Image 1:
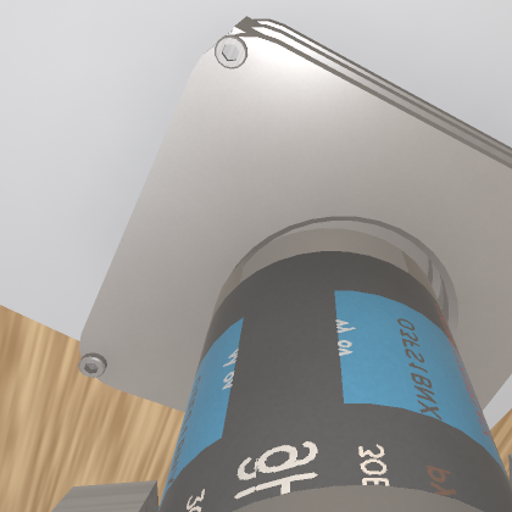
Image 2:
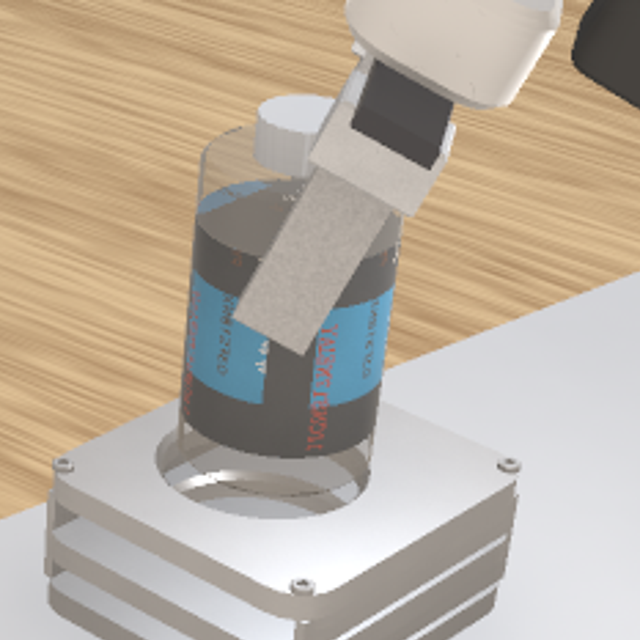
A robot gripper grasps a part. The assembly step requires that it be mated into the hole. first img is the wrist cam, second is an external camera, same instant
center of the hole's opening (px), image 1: [339, 326]
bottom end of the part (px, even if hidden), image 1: [327, 326]
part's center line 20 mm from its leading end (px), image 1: [330, 381]
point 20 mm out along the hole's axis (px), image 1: [344, 379]
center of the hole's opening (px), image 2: [262, 463]
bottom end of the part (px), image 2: [273, 451]
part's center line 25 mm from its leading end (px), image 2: [282, 371]
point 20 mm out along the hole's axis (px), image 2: [269, 400]
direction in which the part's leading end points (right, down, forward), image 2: [-0.04, 0.83, 0.56]
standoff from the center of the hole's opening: 3 mm
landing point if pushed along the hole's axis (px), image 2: [272, 459]
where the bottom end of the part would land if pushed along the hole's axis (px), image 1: [326, 319]
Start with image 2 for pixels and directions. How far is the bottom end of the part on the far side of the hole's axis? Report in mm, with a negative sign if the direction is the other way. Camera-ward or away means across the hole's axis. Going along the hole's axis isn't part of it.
3
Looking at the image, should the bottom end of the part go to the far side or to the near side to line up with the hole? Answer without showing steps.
near side
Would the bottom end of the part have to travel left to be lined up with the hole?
yes
